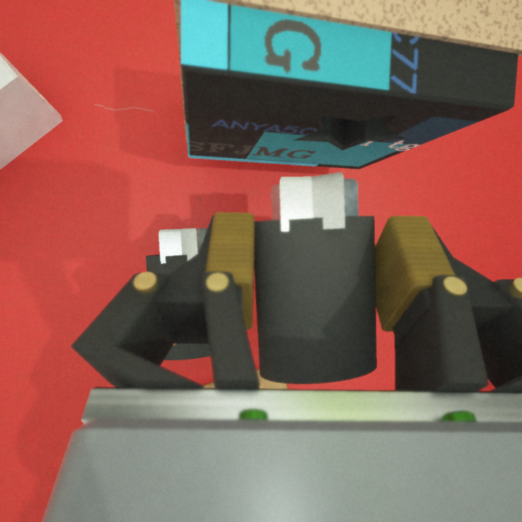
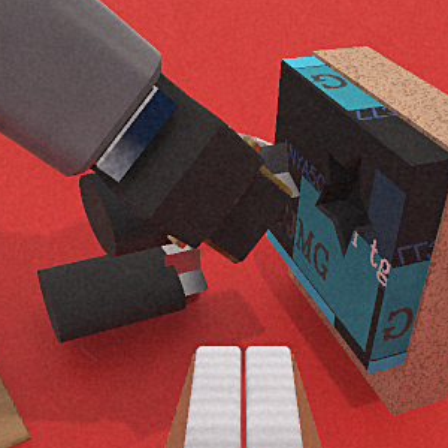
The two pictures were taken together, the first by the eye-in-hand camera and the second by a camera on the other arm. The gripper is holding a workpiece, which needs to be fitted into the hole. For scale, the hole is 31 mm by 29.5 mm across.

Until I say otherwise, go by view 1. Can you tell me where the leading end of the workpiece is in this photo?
[312, 180]

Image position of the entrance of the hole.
[351, 133]

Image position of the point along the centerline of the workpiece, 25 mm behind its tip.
[315, 268]

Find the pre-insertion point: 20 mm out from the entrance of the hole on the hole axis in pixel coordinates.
[349, 202]

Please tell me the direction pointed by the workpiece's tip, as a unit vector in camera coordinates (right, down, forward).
[-0.05, -0.99, -0.09]

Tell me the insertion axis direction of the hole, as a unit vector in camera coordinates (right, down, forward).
[0.02, -1.00, -0.08]

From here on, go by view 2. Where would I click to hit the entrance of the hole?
[342, 199]

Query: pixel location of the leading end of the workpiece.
[278, 177]

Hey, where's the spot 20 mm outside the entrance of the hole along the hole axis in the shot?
[280, 211]

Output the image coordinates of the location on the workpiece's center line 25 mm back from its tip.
[200, 193]

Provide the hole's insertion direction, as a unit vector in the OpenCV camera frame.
[0.92, -0.17, 0.34]

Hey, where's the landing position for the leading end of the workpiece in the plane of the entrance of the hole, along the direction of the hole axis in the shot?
[322, 170]

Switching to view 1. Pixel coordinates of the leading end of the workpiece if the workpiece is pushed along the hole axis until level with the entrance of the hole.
[314, 126]

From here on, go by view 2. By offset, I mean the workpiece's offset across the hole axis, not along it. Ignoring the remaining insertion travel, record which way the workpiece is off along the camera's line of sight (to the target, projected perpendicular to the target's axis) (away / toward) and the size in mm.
Away, 9.2 mm

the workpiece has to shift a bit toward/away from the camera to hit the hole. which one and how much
toward, 9.2 mm

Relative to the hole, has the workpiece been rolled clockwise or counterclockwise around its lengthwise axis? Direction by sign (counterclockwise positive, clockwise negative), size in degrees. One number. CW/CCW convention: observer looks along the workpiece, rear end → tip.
5

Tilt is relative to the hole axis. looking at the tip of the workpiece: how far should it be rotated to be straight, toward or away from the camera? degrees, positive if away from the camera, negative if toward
-3°

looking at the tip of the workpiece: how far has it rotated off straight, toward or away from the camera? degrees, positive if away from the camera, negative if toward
+3°

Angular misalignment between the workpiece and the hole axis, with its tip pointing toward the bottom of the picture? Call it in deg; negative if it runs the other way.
-2

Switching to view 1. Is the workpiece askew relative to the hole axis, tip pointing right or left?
Left

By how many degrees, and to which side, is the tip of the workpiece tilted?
4° to the left
